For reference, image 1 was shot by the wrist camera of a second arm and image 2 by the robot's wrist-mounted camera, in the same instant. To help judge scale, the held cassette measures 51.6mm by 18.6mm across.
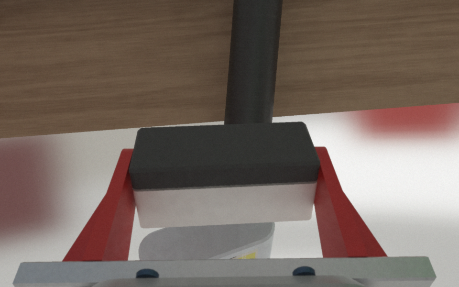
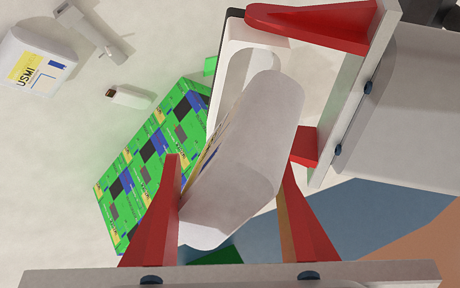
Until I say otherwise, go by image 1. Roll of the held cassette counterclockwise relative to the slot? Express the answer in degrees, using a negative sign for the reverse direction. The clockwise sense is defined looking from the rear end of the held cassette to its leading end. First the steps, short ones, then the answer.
Across its leading end, its midline runs from x=142, y=258 to x=269, y=214
Matched to the slot, that would run from x=140, y=240 to x=274, y=231
So it's rolled about 16° clockwise
Answer: -16
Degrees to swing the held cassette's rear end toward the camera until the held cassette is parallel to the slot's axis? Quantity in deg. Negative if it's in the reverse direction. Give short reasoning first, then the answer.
Leading end at x=207, y=235
20 mm back along its center line: x=210, y=254
If it were straight, that would be at x=209, y=269
The difference has a component of 13.1 px away from the camera
At about 2.03 px/mm, that's 13.1 / 2.03 = 6.5 mm
Its rear end leans asin(6.5 / 20) = 19° that way, so its leading end points toward the camera
Answer: +19
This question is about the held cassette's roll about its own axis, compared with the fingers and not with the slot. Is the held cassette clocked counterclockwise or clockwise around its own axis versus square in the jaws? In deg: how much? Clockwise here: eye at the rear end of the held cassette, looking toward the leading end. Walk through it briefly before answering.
Across its leading end, its midline runs from x=142, y=258 to x=269, y=214
Square in the fingers, that would run from x=142, y=228 to x=274, y=243
So it's rolled about 28° clockwise
Answer: 28 degrees clockwise
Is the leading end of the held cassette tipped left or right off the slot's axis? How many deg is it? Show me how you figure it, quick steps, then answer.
Leading end at x=207, y=235
20 mm back along its center line: x=210, y=254
If it were straight, that would be at x=209, y=269
The difference has a component of 1.9 px right
At about 2.48 px/mm, that's 1.9 / 2.48 = 0.8 mm
Its rear end leans asin(0.8 / 20) = 2° that way, so its leading end points left
Answer: 2 degrees left
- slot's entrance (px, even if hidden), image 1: x=225, y=199
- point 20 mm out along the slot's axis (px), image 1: x=225, y=238
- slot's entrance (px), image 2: x=244, y=104
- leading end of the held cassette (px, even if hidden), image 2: x=251, y=123
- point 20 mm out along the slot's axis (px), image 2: x=247, y=140
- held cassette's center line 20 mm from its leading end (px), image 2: x=234, y=163
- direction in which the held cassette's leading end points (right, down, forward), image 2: [0.30, -0.67, 0.68]
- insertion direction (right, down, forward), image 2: [-0.03, -0.72, 0.69]
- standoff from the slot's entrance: 17.8 mm
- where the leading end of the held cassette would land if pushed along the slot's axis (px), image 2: x=248, y=91
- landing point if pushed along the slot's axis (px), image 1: x=205, y=200
